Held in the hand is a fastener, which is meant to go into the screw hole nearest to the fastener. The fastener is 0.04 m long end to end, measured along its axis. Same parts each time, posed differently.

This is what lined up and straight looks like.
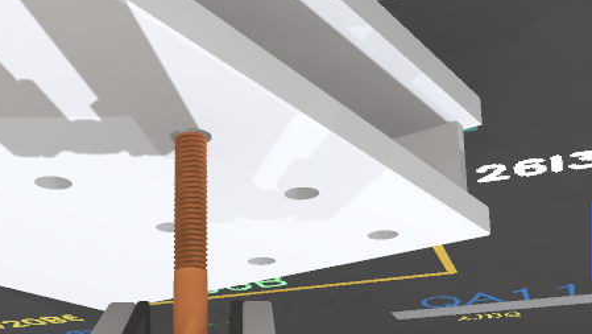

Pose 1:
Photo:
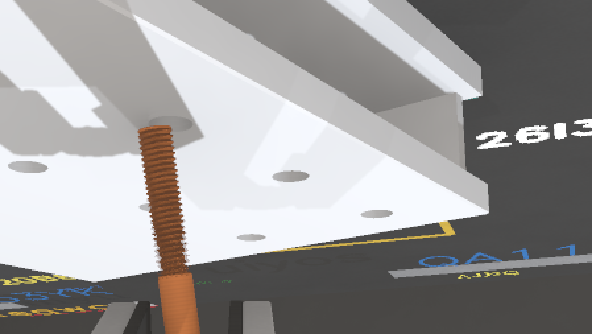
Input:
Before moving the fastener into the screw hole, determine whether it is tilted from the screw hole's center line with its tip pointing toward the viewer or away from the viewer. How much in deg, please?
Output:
toward, 10°
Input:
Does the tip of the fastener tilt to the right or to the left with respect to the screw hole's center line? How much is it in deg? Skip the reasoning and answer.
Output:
left, 8°
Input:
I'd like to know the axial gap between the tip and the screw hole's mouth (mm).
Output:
0.7 mm

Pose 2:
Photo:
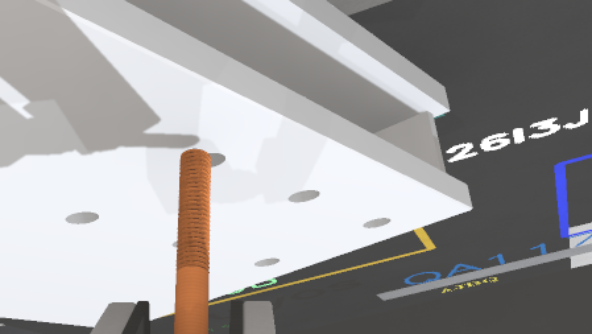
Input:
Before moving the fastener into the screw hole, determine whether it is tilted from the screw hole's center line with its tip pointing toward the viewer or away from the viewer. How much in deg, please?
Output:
away, 13°
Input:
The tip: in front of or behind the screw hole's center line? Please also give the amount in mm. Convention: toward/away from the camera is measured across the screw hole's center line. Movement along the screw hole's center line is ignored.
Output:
in front, 8.8 mm
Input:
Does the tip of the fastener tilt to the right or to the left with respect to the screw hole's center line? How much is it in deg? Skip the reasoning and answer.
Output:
right, 9°
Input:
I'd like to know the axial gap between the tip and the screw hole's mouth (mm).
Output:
2.8 mm

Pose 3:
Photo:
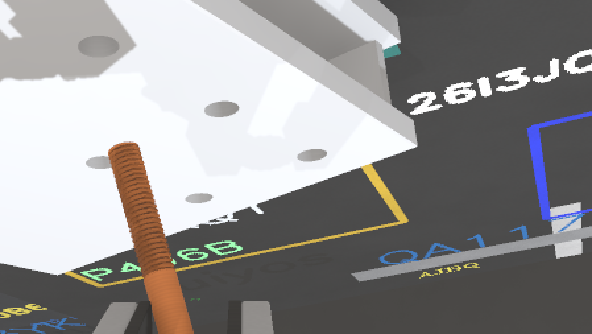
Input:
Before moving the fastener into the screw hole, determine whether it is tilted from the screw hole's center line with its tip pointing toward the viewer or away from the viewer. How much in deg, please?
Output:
away, 3°
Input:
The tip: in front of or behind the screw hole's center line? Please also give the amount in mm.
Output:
behind, 2.5 mm
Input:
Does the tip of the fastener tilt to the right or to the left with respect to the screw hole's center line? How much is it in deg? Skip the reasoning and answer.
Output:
left, 11°
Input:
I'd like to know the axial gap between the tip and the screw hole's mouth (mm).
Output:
15.8 mm
